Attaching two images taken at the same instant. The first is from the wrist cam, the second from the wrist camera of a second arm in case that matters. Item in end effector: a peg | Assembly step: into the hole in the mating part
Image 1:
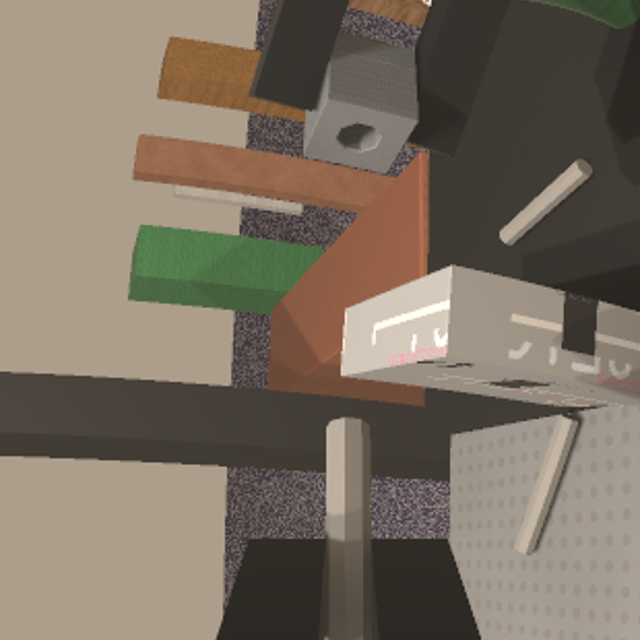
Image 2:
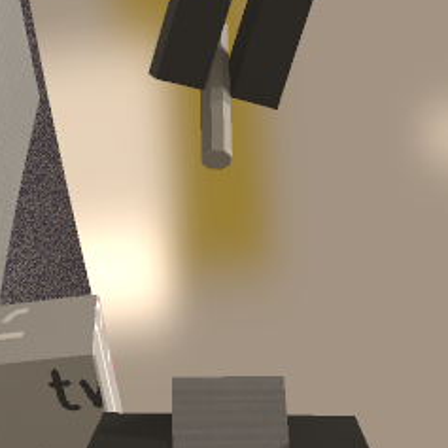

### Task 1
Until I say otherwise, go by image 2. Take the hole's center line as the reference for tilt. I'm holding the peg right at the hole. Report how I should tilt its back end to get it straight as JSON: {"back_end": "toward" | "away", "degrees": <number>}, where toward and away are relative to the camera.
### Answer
{"back_end": "away", "degrees": 4.8}
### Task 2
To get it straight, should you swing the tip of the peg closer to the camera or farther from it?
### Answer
closer
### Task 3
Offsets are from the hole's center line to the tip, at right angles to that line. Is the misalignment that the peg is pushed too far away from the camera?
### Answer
Yes
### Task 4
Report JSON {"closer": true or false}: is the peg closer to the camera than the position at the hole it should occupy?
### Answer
{"closer": false}
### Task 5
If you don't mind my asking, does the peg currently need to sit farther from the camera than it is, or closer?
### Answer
closer
